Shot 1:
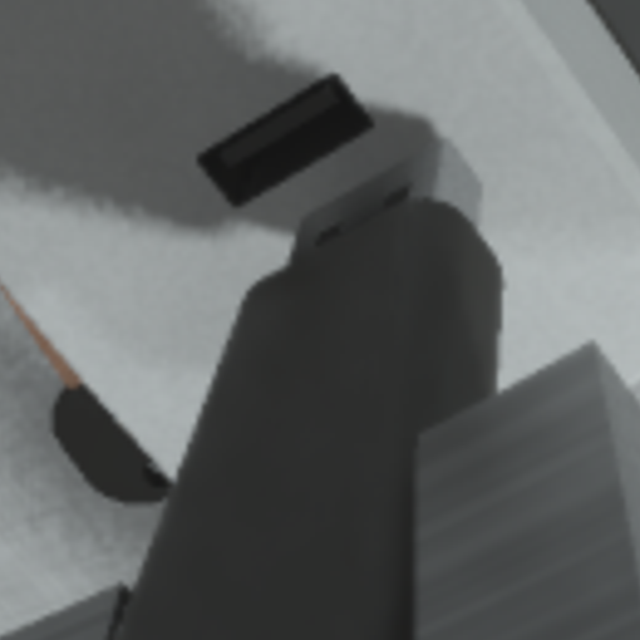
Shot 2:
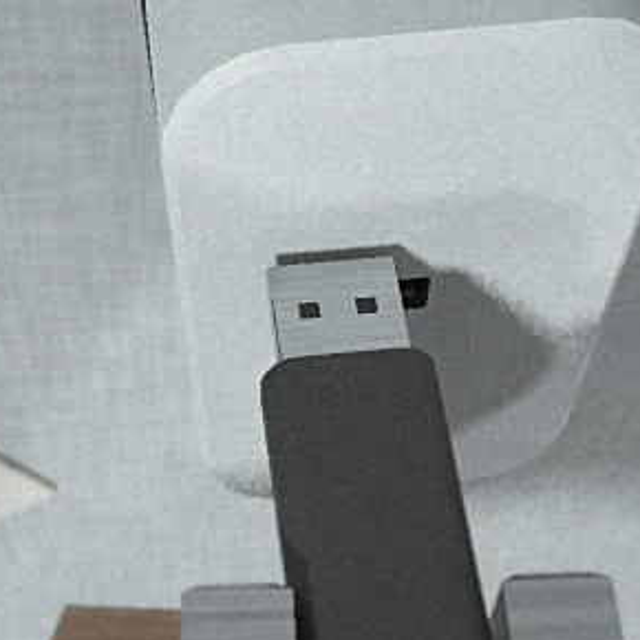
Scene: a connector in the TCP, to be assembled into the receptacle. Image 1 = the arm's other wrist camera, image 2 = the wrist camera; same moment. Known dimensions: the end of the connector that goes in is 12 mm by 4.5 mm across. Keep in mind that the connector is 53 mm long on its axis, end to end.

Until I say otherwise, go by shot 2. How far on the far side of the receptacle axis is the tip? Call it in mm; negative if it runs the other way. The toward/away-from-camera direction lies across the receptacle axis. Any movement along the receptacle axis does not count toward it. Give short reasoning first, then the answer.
Shot 2: tip at (328, 275), receptacle at (368, 298)
Shot 1: tip at (391, 201), receptacle at (283, 142)
Let g be the gap along the axis, d the offset away from shot 2's camera, and s the offset to the right in shot 2
s ≈ -3.4 mm
In shot 2 it looks -2.8 mm out along the axis: 0.79 g + 0.62 d + 0.01 s = -2.8
In shot 1 it looks 8.2 mm across the axis (right is positive): -0.91 d - 0.41 s = 8.2
Solving: g = 2.4 mm, d = -7.5 mm
=> -7.5
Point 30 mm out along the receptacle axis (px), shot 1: (182, 391)
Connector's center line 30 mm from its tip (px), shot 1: (329, 477)
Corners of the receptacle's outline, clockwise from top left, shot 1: (192, 157), (335, 69), (377, 125), (234, 210)
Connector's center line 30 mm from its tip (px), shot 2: (375, 553)
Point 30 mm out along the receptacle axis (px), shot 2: (417, 560)
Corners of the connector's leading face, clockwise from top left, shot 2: (265, 265), (393, 254), (388, 285), (266, 296)
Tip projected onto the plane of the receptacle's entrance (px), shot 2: (325, 257)
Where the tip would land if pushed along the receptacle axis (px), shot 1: (394, 186)
